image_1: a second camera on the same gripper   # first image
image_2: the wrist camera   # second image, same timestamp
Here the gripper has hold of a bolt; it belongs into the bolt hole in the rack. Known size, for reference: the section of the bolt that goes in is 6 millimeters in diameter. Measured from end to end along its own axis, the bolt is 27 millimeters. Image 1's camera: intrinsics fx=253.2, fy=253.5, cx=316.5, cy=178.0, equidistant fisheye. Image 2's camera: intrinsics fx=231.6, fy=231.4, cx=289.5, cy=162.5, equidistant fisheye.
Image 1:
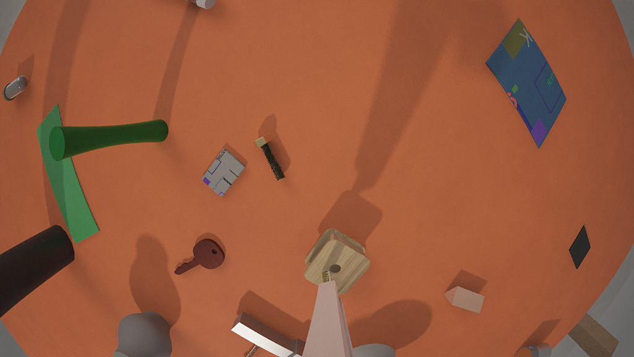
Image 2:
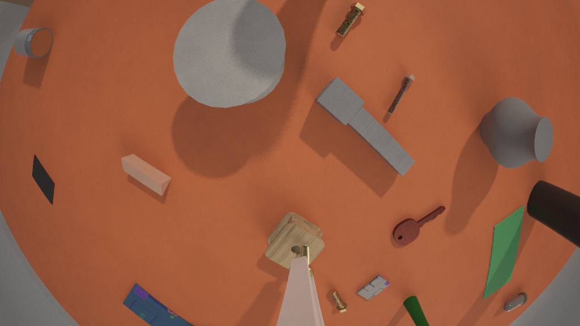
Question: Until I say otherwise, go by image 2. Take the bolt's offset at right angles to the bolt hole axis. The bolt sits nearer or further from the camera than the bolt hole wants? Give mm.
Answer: Nearer, 2.2 mm.

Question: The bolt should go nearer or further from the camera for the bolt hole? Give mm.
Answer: Further, 2.2 mm.

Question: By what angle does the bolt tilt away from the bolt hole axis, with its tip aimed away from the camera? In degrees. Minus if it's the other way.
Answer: -1

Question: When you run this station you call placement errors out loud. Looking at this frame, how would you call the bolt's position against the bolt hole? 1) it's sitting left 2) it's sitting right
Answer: 2

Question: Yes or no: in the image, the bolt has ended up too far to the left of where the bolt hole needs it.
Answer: No
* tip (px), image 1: [325, 274]
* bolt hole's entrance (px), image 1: [335, 269]
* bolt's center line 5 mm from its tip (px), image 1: [326, 278]
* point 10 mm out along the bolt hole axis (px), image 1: [337, 278]
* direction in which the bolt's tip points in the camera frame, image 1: [-0.05, -0.20, 0.98]
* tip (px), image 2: [305, 248]
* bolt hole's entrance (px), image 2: [295, 250]
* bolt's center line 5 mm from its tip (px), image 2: [305, 252]
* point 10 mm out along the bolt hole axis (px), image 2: [295, 258]
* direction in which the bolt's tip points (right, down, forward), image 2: [0.06, -0.24, 0.97]
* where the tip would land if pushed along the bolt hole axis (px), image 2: [304, 247]
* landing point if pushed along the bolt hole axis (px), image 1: [325, 273]
